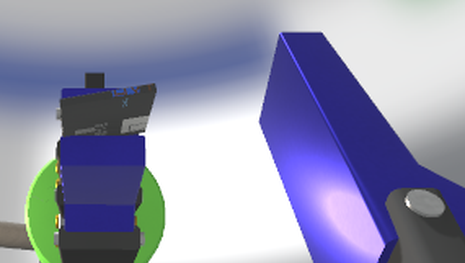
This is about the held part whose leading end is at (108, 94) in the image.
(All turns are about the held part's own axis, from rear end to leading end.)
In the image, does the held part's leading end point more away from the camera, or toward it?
toward

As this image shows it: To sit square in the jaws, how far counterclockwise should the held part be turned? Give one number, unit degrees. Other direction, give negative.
-10.2

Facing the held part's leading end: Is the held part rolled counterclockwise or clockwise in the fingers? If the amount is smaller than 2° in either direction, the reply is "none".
counterclockwise

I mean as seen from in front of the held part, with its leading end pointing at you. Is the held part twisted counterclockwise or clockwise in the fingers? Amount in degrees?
counterclockwise, 10.2°

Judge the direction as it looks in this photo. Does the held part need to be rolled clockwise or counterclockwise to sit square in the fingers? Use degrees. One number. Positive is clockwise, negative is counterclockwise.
10.2
